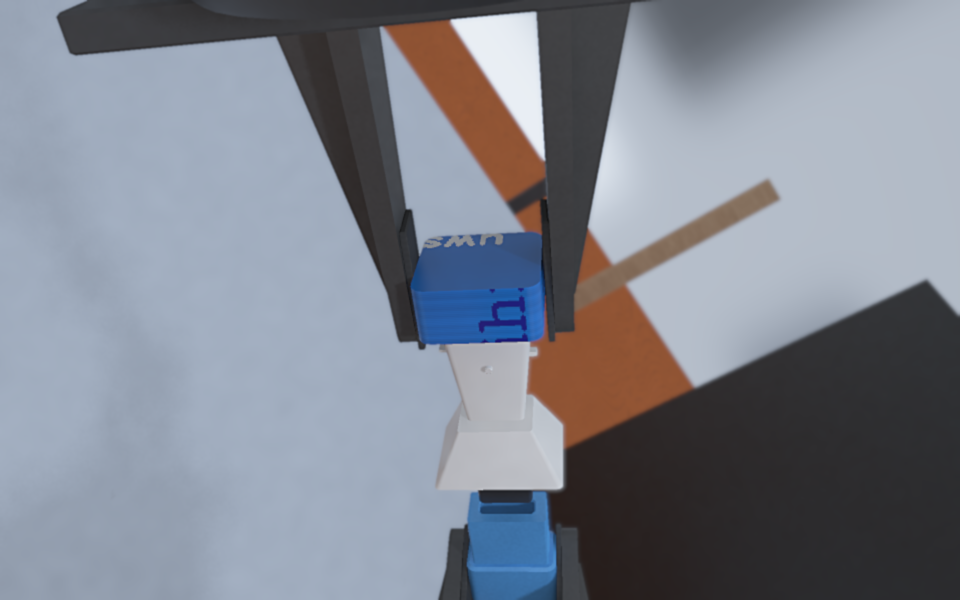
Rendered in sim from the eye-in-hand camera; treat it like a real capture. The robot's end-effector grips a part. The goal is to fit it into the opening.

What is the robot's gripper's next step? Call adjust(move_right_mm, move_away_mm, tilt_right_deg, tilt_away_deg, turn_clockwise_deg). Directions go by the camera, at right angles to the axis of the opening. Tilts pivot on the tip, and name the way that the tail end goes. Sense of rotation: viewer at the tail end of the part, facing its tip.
adjust(0.0, 0.0, 0, 0, 0)
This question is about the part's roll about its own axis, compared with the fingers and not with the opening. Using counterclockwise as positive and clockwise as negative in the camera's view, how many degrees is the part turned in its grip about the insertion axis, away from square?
-3°
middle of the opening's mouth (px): (507, 506)
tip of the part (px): (506, 497)
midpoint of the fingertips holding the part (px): (487, 331)
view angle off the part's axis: 44°
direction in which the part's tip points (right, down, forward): [0.10, 0.85, 0.53]
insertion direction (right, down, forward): [0.10, 0.85, 0.52]
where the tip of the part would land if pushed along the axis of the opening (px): (507, 506)
